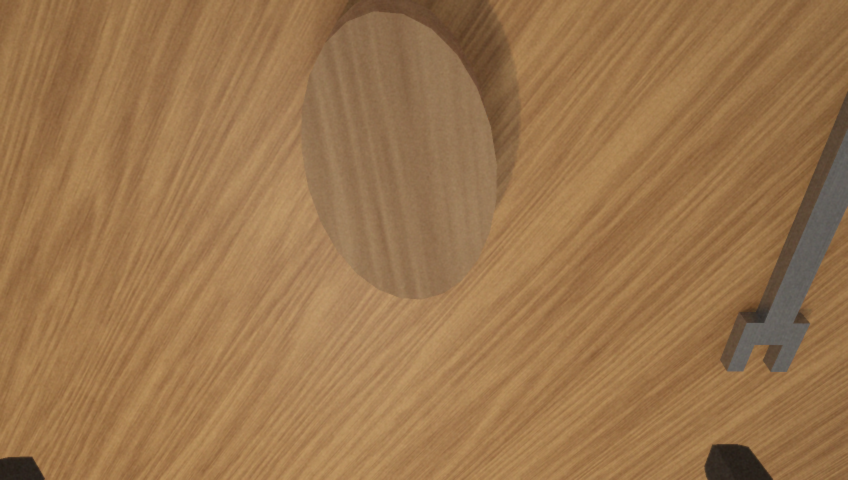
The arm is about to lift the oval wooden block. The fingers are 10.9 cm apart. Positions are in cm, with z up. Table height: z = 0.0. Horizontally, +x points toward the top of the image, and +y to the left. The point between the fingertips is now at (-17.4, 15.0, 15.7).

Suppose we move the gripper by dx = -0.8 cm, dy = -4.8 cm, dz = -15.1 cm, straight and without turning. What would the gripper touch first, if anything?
The oval wooden block

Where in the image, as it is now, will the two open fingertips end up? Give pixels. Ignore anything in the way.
(383, 142) and (665, 136)

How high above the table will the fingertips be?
0.6 cm

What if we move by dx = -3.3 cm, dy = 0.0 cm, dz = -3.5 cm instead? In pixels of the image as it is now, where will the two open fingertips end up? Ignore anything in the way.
(164, 429) and (613, 420)

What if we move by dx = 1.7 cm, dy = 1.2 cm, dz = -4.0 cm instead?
(55, 245) and (588, 233)

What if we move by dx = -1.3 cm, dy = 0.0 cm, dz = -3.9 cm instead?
(150, 358) and (623, 349)

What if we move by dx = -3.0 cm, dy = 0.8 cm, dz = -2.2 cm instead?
(105, 469) and (596, 460)

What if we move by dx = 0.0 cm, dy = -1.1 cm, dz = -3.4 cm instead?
(179, 327) and (693, 317)
